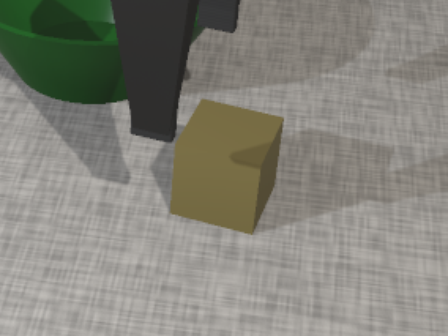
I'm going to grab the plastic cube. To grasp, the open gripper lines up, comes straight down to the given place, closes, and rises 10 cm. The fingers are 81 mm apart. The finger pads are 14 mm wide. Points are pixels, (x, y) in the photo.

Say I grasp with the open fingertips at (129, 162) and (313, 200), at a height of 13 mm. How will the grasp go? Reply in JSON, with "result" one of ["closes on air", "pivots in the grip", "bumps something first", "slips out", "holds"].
{"result": "holds"}
